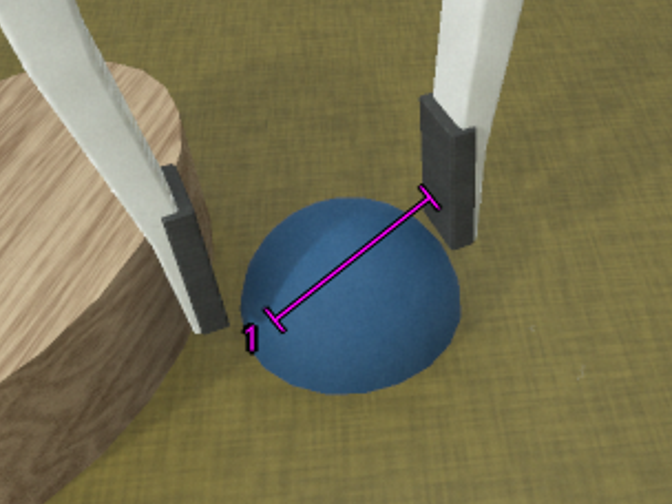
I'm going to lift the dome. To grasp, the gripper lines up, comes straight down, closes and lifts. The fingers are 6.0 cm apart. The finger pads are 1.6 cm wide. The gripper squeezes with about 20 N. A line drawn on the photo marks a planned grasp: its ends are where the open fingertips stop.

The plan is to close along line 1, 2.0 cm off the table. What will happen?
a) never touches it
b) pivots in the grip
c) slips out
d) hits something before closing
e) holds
c
